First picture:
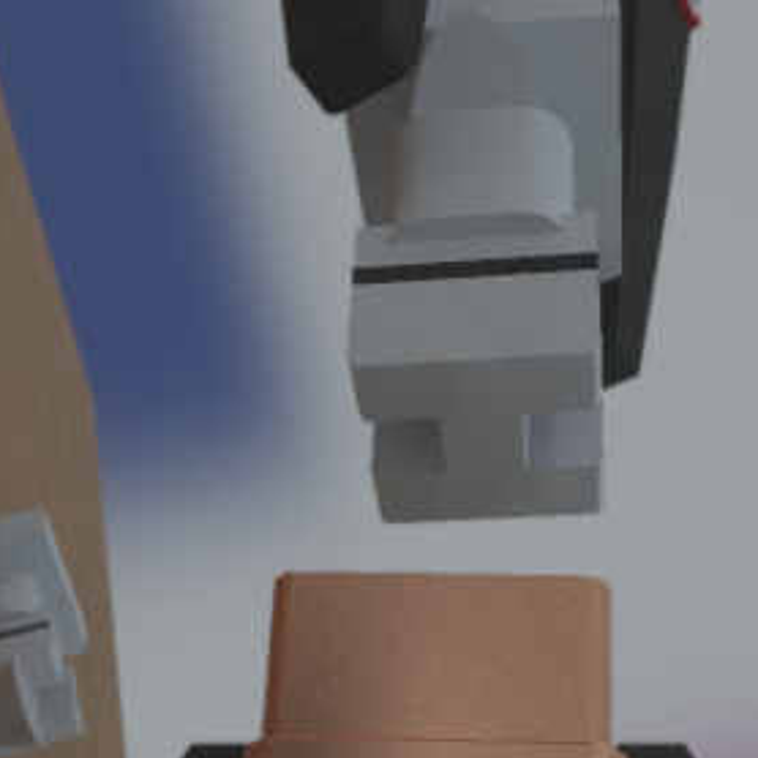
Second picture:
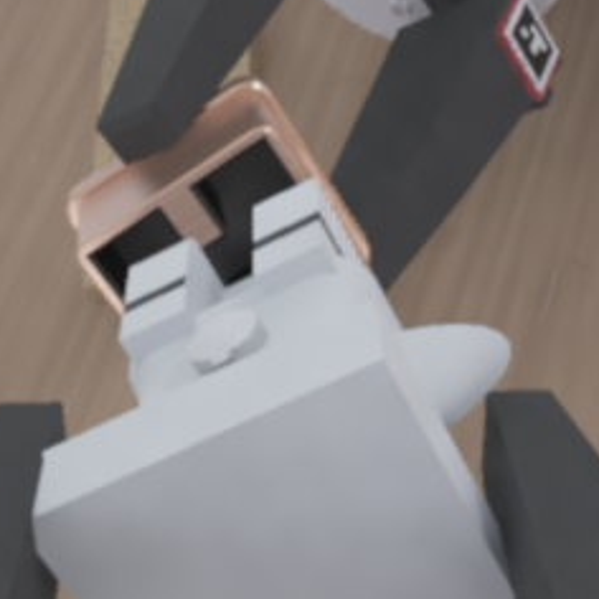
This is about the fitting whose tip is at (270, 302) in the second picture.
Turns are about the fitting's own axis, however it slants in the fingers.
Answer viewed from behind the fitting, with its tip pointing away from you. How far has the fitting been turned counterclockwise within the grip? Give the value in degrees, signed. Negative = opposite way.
26.4

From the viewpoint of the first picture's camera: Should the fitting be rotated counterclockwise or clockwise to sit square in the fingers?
Counterclockwise

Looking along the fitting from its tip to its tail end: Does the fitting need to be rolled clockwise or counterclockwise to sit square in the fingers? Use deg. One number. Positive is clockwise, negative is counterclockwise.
-26.4
